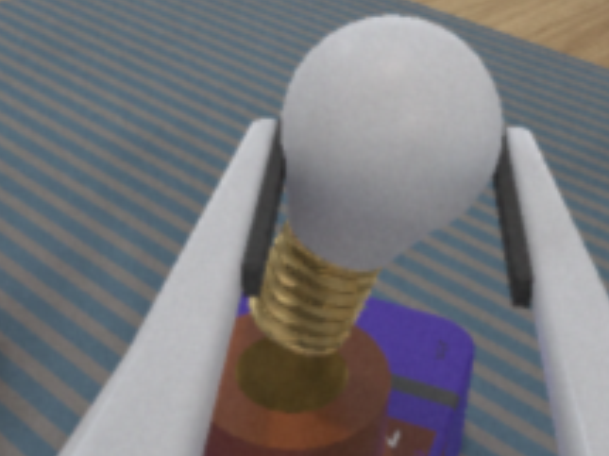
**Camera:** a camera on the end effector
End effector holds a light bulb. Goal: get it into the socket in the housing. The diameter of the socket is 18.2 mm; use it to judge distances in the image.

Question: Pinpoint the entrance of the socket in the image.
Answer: (291,371)
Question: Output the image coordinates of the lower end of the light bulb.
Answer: (296,319)
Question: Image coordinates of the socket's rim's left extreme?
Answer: (235,368)
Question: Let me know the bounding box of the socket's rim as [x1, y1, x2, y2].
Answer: [234, 333, 348, 413]
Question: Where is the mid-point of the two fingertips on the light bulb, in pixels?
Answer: (390,134)
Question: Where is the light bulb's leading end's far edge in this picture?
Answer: (297,290)
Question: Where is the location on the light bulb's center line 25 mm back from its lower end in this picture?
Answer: (359,191)
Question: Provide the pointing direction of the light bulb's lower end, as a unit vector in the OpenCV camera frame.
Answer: [-0.40, 0.87, 0.28]
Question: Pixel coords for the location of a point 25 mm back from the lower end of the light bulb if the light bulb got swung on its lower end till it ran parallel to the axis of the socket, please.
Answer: (306,182)
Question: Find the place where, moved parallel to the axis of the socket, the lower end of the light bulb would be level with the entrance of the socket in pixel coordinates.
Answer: (293,366)
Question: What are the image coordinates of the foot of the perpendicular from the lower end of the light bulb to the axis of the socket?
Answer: (295,324)
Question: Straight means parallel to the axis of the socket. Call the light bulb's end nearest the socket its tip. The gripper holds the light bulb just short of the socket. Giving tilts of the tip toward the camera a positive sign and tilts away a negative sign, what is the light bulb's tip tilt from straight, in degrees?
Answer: +2°
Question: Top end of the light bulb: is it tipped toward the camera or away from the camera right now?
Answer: away
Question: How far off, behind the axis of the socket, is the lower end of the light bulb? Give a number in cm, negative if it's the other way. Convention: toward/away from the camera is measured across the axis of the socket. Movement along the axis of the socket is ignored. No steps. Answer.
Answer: 0.12
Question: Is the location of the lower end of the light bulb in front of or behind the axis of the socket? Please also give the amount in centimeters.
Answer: 0.12 cm behind
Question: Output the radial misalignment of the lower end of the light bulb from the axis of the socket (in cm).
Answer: 0.12
